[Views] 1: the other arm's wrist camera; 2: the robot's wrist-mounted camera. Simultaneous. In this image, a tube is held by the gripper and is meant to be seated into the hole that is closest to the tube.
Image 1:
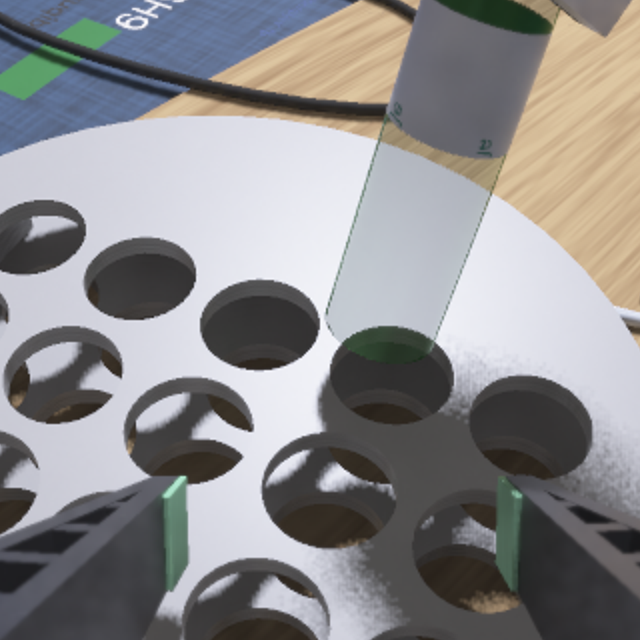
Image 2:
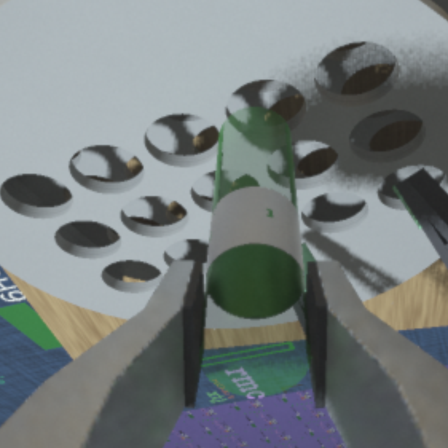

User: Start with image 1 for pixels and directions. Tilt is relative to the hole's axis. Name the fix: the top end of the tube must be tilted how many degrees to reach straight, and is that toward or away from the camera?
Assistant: 14 degrees toward the camera
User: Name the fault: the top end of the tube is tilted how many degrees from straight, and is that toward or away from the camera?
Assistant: 14 degrees away from the camera
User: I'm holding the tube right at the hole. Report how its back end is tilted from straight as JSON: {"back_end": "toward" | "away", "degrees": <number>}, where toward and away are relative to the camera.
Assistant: {"back_end": "away", "degrees": 14}
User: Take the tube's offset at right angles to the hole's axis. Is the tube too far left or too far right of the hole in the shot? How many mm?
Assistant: Left, 3.8 mm
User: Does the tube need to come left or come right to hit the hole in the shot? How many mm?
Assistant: Right, 3.8 mm
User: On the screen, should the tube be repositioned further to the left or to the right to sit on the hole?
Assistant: It should be repositioned further to the right.
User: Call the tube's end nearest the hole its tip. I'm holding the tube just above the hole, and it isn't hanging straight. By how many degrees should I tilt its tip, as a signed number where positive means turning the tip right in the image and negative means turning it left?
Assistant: 10°
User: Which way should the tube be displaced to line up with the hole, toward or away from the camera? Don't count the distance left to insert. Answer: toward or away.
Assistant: toward
